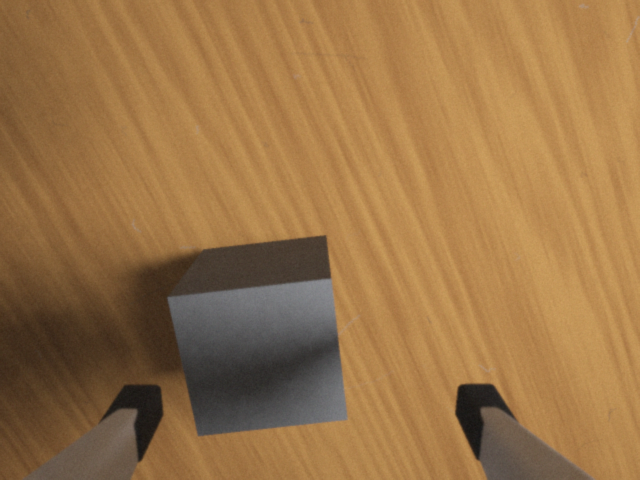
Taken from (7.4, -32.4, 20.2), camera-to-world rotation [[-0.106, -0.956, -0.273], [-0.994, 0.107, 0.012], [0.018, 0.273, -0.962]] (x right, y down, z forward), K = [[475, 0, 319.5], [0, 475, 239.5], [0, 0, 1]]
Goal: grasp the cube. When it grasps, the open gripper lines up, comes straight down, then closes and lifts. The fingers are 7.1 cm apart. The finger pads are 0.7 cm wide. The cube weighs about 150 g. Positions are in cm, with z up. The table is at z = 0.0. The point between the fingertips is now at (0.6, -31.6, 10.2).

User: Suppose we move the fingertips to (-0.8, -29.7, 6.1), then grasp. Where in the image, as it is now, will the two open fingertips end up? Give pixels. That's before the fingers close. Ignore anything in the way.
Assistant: (152, 368) and (364, 368)

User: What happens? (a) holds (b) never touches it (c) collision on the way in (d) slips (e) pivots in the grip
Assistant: b

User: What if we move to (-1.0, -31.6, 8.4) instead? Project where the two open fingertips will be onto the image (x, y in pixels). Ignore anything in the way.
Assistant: (193, 412) and (438, 411)

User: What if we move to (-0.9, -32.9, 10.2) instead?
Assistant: (228, 448) and (510, 447)

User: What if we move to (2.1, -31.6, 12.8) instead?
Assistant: (101, 414) and (495, 413)

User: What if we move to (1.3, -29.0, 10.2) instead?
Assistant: (50, 388) and (347, 387)
